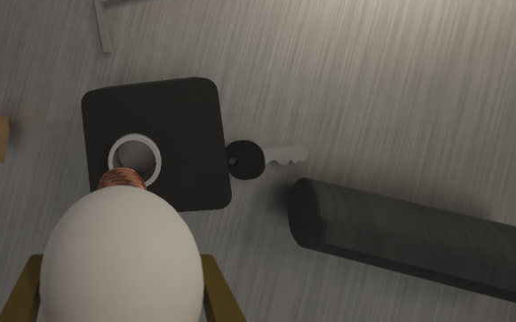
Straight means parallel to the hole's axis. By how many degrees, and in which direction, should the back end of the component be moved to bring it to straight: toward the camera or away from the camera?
3°, toward the camera
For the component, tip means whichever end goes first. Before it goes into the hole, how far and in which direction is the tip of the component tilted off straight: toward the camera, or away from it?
3° toward the camera
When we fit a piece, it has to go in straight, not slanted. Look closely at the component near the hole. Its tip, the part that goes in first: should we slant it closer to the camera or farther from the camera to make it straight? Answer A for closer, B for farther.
B
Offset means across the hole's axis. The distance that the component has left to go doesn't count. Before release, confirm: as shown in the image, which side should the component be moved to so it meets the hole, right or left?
Right
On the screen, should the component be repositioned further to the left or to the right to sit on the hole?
It should be repositioned further to the right.
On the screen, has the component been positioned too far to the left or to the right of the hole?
It has been positioned too far to the left.
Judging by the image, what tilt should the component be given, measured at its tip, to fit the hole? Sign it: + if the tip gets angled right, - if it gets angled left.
8°
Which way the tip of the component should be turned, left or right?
It should be turned to the right.
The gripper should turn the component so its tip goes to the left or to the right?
So the tip goes to the right.
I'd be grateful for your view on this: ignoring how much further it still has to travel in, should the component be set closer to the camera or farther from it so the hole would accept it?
closer
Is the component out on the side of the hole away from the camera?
Yes
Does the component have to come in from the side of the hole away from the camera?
Yes
